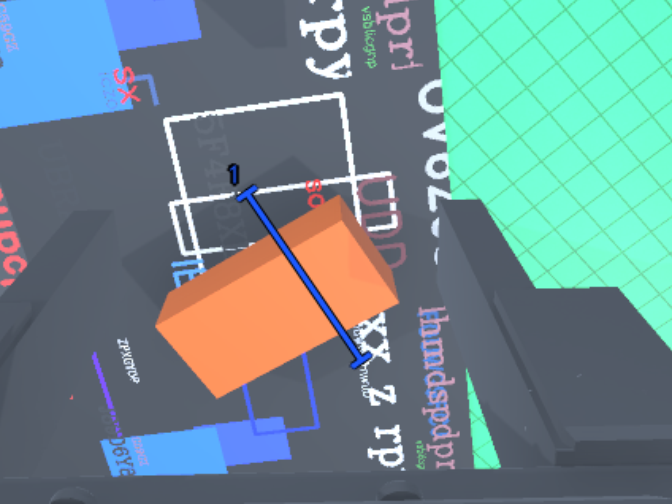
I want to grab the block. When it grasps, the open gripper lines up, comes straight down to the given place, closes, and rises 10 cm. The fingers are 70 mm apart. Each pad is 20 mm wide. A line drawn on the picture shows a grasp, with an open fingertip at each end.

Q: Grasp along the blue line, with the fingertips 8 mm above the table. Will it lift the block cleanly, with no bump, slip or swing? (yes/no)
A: yes
